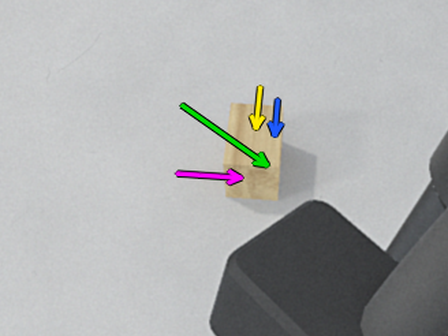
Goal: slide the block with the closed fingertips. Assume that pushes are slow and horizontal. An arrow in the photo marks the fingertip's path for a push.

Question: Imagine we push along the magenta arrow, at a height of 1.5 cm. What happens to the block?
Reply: It slides, and turns counterclockwise by about 50° (seen from above).
